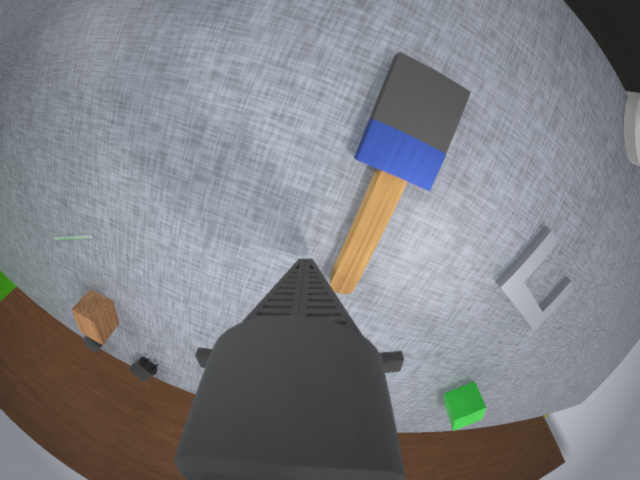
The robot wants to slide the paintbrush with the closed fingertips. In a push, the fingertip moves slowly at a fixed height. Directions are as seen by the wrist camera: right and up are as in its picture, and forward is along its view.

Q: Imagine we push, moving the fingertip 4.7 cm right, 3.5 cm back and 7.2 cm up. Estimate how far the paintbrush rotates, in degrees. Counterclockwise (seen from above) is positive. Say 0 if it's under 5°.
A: -6
